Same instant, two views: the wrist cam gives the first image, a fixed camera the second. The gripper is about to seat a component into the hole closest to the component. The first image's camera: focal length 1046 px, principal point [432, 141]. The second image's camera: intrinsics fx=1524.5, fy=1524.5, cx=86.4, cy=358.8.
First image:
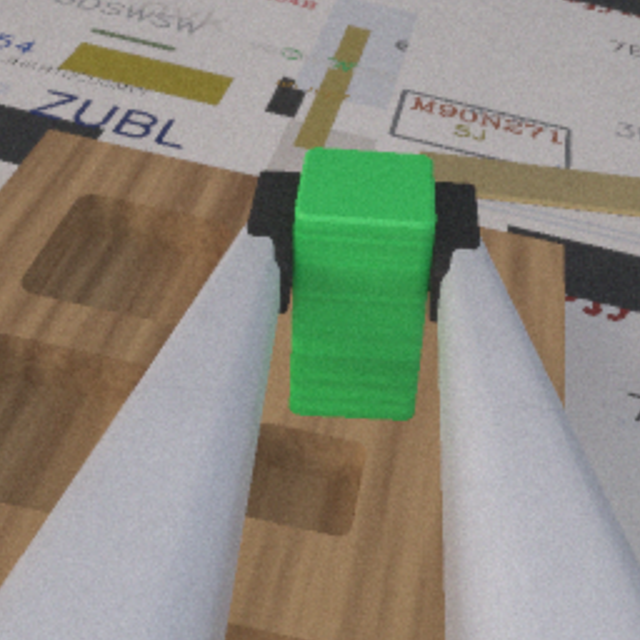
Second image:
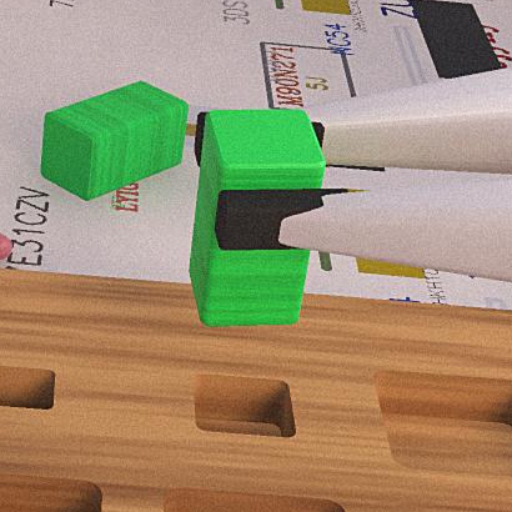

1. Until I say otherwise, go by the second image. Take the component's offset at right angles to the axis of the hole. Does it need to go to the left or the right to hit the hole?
right

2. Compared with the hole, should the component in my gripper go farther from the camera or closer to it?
It should go closer to the camera.

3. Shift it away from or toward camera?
Toward

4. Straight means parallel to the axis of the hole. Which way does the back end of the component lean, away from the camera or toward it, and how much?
Toward the camera, 7 degrees.

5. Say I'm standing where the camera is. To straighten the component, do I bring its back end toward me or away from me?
Away

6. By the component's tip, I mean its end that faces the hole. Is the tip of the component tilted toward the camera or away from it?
away

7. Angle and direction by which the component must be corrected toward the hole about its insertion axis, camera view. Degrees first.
7° clockwise
